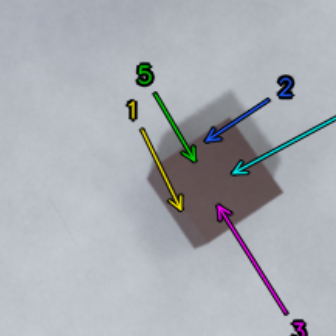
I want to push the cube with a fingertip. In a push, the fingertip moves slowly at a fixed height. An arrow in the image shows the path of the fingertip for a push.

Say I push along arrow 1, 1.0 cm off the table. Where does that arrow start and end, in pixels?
From [142, 129] to [180, 209]

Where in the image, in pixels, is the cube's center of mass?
[211, 185]

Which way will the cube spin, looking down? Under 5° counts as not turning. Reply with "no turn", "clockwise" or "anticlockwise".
anticlockwise
